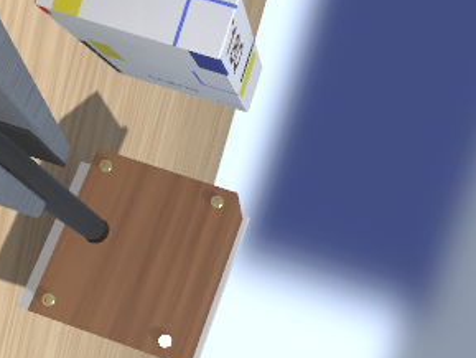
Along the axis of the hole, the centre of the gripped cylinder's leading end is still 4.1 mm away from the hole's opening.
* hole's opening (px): [96, 230]
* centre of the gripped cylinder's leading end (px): [92, 227]
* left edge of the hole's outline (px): [83, 230]
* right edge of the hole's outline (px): [109, 230]
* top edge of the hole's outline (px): [97, 217]
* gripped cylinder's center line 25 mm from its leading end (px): [65, 206]
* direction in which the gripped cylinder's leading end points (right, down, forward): [0.02, 0.25, 0.97]
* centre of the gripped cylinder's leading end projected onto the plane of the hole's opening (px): [96, 230]
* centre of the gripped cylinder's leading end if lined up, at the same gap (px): [92, 227]
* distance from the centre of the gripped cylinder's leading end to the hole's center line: 0.2 mm
